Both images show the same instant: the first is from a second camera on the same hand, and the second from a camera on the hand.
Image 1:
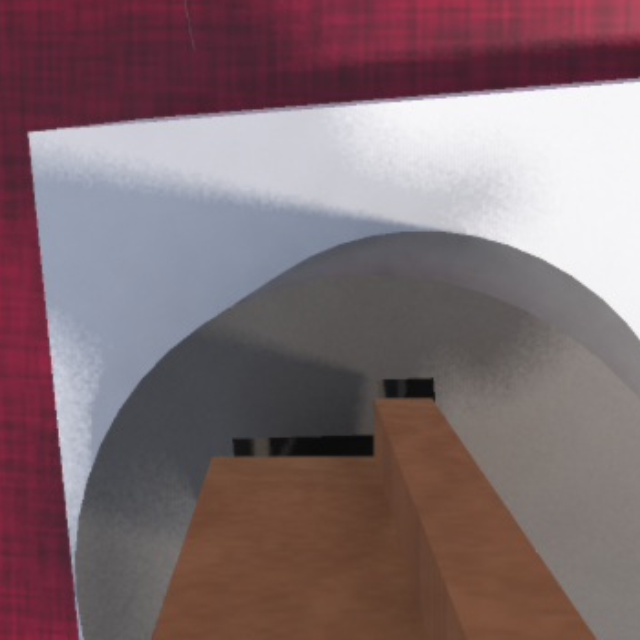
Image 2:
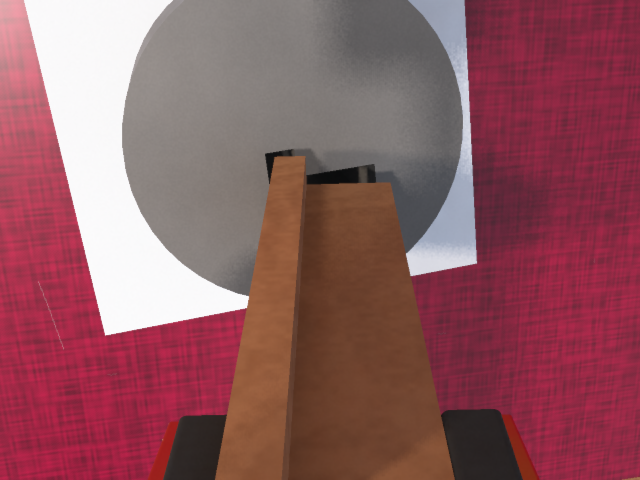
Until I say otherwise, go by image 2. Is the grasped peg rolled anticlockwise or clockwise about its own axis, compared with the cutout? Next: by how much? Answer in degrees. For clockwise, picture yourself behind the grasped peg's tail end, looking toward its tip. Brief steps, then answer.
Across its tip, its midline runs from (277, 210) to (390, 207)
Matched to the cutout, that would run from (278, 214) to (390, 203)
So it's rolled about 4° clockwise
So: 4 deg clockwise
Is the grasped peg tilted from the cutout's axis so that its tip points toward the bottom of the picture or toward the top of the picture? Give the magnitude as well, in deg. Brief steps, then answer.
Tip at (334, 208)
50 mm back along its center line: (336, 290)
If it were straight, that would be at (380, 268)
The difference has a component of 20.4 px toward the bottom of the picture
At about 3.91 px/mm, that's 20.4 / 3.91 = 5.2 mm
Its tail end leans asin(5.2 / 50) = 6° that way, so its tip points toward the top of the picture
So: 6 deg up
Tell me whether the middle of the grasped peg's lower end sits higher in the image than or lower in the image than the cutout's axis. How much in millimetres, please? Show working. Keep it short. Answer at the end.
Tip at (334, 208), cutout at (325, 197)
Gap along the axis ≈ 12.6 mm
Pushed straight in, it lands at (325, 197)
Its miss has a component of 0.1 px toward the bottom of the picture
Scale that way ≈ 3.08 px/mm
Offset = 0.1 / 3.08 = 0.0 mm
So: 0.0 mm
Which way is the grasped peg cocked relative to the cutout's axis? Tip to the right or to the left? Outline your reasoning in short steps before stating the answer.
Tip at (334, 208)
50 mm back along its center line: (336, 290)
If it were straight, that would be at (380, 268)
The difference has a component of 42.5 px to the left
At about 4.1 px/mm, that's 42.5 / 4.1 = 10.4 mm
Its tail end leans asin(10.4 / 50) = 12° that way, so its tip points to the right
So: Right
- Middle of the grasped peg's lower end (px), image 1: (322, 508)
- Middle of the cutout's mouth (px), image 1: (337, 484)
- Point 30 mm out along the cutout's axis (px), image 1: (298, 547)
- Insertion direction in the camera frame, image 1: [0.21, -0.10, 0.97]
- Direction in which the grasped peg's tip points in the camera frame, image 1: [0.00, 0.00, 1.00]
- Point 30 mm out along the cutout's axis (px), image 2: (347, 226)
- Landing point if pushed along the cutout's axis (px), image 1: (337, 484)
